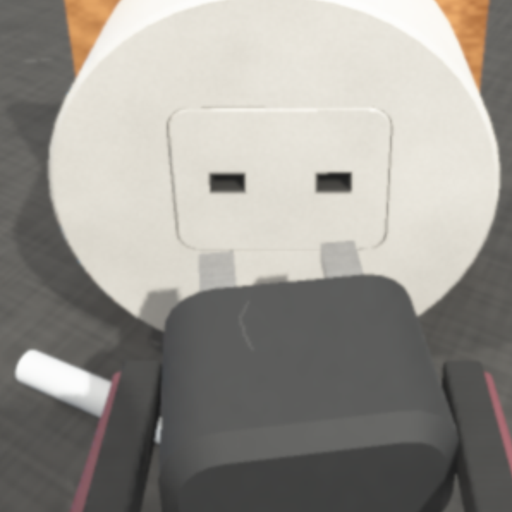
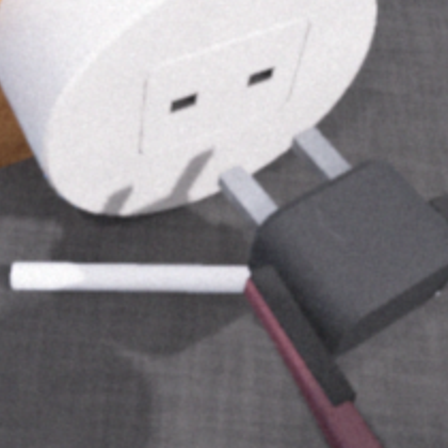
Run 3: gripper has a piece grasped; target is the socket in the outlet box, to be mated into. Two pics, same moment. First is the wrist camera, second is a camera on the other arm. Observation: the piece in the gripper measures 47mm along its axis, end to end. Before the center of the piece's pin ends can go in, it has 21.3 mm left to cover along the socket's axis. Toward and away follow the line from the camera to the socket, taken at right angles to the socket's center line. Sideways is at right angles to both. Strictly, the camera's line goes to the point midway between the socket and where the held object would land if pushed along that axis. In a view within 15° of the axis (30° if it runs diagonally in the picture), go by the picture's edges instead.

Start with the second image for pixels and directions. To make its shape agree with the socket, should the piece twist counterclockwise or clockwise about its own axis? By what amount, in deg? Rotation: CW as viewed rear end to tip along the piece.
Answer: 0 deg

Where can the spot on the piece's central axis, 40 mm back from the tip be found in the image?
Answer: (375, 282)

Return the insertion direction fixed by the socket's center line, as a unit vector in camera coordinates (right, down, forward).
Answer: [-0.42, -0.74, 0.52]

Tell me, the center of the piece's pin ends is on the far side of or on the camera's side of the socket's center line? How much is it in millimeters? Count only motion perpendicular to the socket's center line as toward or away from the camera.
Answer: 0 mm

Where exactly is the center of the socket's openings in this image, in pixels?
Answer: (222, 89)

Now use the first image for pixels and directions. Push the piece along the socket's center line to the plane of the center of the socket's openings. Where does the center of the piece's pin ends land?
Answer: (280, 183)

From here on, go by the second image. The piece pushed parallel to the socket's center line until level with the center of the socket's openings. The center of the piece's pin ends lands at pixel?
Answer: (222, 90)

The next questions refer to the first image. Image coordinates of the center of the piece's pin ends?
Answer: (277, 253)

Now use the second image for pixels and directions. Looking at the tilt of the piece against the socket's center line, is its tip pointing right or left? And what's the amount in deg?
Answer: Left, 6 deg

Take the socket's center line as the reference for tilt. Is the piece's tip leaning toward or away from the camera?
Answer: It's leaning toward the camera.

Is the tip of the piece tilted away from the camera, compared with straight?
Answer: No

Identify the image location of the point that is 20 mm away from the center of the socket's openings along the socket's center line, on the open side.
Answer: (262, 149)

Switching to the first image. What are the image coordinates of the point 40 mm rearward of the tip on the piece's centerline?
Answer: (307, 453)

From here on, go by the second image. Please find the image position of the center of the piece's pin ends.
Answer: (264, 153)

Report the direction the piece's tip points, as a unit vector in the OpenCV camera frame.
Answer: [-0.53, -0.70, 0.47]

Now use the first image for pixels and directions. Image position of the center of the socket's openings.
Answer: (280, 182)

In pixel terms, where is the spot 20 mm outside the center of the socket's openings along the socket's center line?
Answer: (277, 248)
